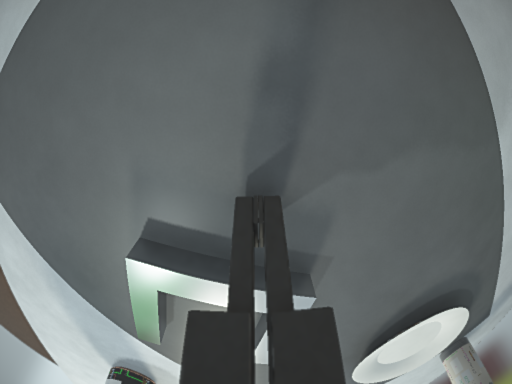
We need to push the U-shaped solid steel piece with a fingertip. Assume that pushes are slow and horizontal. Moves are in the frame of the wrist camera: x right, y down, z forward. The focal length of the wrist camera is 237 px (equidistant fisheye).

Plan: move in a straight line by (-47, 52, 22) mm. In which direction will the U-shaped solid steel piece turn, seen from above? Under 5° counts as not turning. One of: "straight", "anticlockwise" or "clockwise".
anticlockwise
